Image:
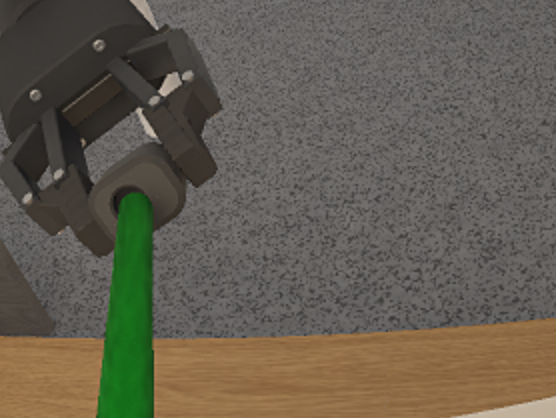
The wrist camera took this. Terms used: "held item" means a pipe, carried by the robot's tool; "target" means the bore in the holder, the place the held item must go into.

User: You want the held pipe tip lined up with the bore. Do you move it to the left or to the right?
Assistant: left
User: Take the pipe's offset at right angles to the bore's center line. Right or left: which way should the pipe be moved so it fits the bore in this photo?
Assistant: left
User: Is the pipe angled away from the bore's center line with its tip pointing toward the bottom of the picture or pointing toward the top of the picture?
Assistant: up
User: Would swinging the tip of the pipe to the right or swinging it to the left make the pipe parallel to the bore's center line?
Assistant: right
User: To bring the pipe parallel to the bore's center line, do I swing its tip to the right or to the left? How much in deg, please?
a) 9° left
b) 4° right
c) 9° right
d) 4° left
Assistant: b
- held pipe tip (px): (135, 208)
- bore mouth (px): (129, 204)
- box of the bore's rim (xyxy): [112, 187, 146, 220]
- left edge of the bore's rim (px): (112, 204)
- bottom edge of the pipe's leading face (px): (136, 223)
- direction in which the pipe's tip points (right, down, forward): [0.01, -0.30, 0.95]
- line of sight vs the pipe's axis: 22°
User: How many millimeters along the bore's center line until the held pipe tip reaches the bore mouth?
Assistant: Unclear from nearly end-on: probably 0 to 23 mm. A side view would help.
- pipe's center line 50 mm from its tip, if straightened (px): (118, 252)
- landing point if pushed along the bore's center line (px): (137, 204)
